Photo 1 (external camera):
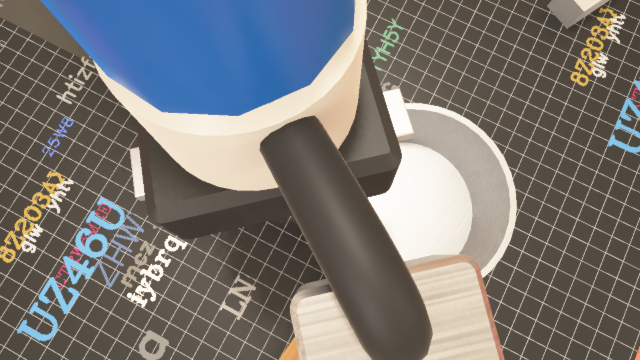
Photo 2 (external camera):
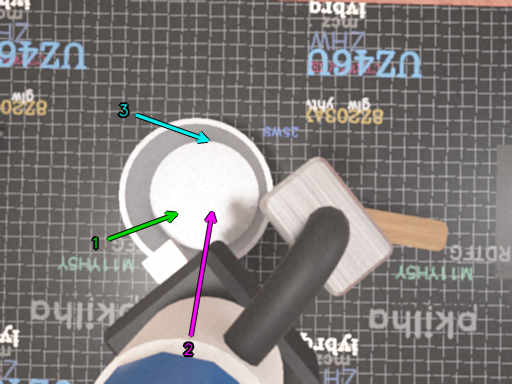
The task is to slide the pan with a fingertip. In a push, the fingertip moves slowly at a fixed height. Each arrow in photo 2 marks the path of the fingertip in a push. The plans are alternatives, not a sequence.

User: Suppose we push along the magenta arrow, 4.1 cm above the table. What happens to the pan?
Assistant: It slides along with almost no turn.

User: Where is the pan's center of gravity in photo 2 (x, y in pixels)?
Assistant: [216, 197]

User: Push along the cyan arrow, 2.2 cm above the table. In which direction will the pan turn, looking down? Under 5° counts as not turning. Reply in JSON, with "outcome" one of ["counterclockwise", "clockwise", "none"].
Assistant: {"outcome": "clockwise"}
